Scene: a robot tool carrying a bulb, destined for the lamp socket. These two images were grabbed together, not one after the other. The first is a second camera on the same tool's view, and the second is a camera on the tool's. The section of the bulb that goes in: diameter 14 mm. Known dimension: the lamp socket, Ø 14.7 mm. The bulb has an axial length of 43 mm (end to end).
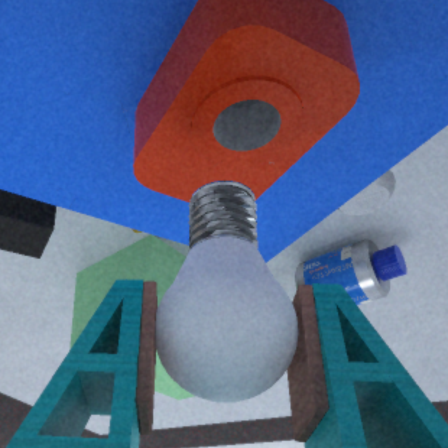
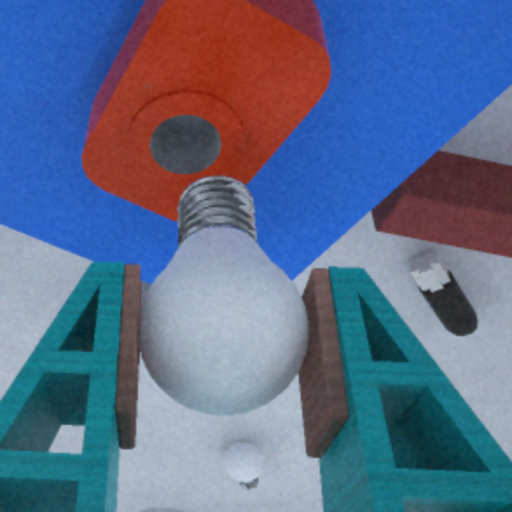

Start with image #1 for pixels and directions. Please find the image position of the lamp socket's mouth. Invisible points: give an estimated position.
(246, 126)

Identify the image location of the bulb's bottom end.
(222, 200)

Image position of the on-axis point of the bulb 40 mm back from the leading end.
(225, 382)

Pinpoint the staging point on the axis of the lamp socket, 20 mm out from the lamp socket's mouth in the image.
(252, 199)

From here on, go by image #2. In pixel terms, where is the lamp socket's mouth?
(185, 145)

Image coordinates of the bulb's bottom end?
(215, 203)

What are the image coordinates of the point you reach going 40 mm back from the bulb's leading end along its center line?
(223, 384)

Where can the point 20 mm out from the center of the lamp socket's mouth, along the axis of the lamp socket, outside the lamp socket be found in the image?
(182, 210)

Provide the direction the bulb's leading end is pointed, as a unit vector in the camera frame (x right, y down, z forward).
[0.07, -0.78, 0.62]

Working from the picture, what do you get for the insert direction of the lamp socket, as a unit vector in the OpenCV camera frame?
[0.10, -0.78, 0.62]

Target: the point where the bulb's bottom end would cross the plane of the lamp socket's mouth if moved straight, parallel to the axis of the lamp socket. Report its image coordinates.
(215, 140)

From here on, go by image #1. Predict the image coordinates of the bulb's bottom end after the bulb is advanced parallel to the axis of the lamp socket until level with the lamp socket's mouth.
(218, 132)

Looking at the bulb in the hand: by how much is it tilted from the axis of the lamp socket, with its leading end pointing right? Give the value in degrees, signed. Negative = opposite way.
+2

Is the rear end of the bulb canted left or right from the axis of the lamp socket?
Left

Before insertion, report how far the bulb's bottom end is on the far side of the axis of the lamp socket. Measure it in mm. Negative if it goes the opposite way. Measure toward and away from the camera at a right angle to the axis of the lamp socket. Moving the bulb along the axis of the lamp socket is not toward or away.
0

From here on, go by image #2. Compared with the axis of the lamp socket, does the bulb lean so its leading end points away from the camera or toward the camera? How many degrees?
0°

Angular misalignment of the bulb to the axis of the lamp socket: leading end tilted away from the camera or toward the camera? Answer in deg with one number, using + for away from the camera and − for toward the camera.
0
